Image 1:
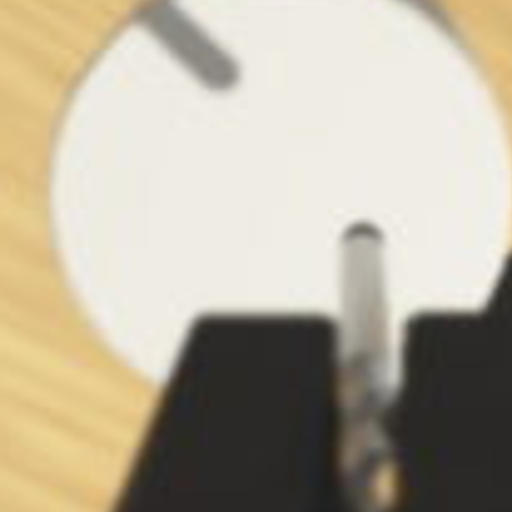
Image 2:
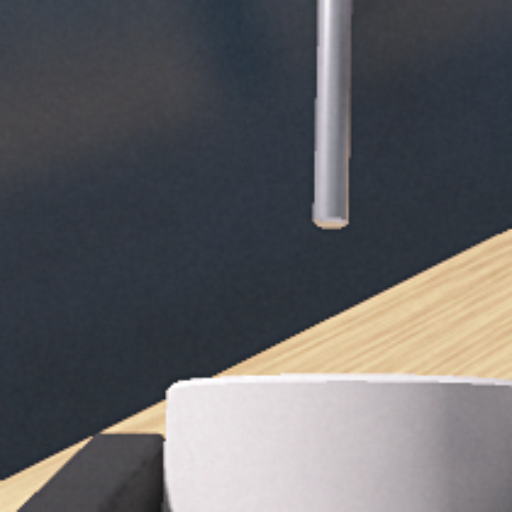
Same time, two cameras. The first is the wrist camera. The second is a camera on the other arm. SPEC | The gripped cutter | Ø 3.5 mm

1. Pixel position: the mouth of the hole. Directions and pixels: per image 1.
[362, 243]
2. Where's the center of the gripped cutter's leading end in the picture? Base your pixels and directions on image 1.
[362, 255]
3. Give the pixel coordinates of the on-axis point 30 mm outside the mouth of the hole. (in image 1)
[364, 365]
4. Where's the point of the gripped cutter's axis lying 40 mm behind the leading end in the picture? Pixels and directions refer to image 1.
[365, 459]
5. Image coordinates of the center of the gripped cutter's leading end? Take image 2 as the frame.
[330, 225]
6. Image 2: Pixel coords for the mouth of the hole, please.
[294, 383]
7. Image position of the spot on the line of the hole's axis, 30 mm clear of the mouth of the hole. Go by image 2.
[299, 99]
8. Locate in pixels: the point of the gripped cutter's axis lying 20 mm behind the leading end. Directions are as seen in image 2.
[334, 40]
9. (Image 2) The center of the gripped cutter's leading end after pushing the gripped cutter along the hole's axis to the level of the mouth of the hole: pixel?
[329, 383]
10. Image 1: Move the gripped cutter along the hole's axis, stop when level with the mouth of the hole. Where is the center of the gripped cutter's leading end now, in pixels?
[361, 200]
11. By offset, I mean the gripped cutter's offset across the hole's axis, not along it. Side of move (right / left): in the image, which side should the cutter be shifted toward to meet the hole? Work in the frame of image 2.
Left
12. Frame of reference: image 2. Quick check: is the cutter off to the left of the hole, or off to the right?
It's off to the right.
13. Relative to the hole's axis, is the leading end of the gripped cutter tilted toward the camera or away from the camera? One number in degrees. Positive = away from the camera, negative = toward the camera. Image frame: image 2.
0
